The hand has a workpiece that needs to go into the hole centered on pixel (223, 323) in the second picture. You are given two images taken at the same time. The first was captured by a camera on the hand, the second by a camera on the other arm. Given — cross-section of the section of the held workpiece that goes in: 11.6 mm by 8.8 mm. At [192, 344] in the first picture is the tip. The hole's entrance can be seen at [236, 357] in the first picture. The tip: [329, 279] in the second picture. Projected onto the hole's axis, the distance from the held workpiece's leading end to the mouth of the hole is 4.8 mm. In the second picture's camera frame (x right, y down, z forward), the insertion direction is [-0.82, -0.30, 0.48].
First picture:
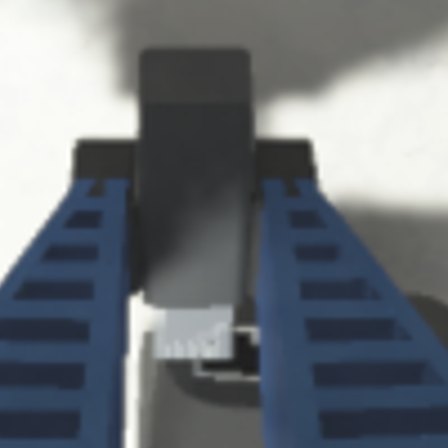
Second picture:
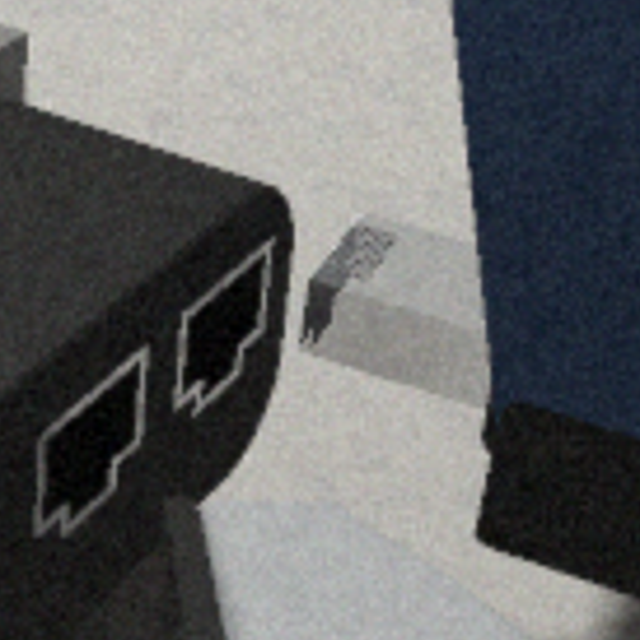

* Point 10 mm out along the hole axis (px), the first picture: [246, 317]
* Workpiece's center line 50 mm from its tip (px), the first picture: [195, 81]
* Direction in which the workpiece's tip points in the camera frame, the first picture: [0.00, 0.79, 0.62]
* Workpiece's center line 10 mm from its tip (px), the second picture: [453, 317]
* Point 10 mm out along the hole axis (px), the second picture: [341, 367]
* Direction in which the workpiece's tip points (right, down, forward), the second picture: [-0.88, -0.28, 0.38]
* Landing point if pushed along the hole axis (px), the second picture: [274, 260]
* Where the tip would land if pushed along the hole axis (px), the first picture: [188, 362]
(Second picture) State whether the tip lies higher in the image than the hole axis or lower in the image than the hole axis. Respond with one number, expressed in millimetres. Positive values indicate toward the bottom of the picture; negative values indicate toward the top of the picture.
-6.0
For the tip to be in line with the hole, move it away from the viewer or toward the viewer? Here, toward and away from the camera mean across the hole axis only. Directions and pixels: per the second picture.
Toward
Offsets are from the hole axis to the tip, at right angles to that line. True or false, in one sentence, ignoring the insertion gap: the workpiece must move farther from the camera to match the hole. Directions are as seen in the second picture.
False, it must not move farther from the camera.
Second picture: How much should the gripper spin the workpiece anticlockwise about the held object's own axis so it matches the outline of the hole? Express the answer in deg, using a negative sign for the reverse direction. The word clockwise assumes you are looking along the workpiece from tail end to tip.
0
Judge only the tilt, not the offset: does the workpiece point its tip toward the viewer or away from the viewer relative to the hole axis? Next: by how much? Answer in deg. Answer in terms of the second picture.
Toward, 7 deg
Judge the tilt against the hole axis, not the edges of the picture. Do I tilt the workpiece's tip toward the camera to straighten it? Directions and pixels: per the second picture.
No.
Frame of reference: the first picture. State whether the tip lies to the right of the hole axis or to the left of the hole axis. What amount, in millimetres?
Left, 7.4 mm
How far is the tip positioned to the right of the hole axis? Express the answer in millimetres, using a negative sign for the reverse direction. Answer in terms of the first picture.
-7.4
